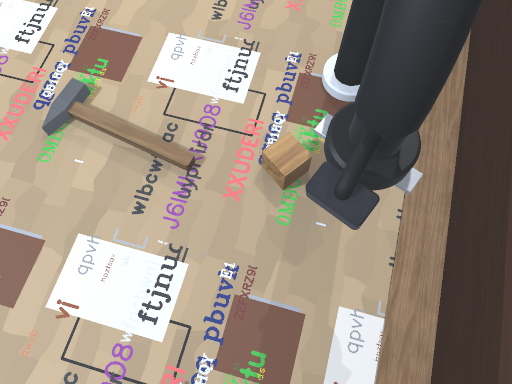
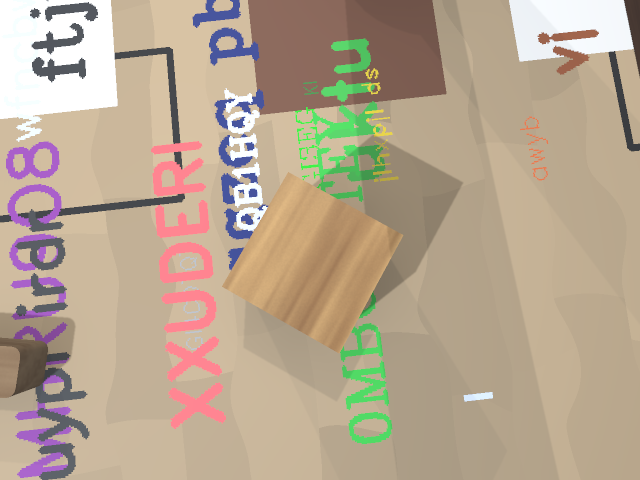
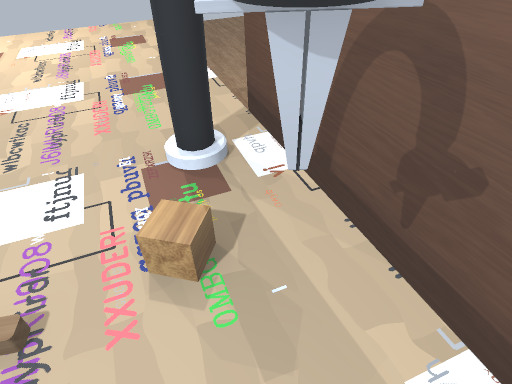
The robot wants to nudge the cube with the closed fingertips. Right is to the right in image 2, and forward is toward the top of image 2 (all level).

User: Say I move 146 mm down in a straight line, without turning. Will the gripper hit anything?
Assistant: Yes.
